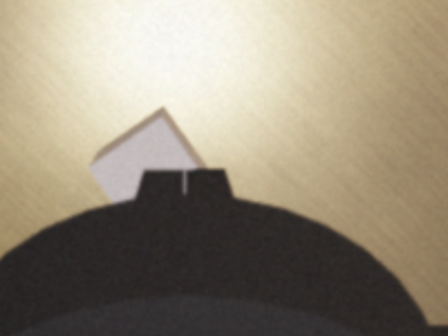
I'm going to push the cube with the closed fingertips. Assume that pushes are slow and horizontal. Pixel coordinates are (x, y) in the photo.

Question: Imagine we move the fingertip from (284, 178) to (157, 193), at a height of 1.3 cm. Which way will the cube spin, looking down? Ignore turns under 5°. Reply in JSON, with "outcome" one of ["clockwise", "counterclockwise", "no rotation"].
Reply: {"outcome": "clockwise"}

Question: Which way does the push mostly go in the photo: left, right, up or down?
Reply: left
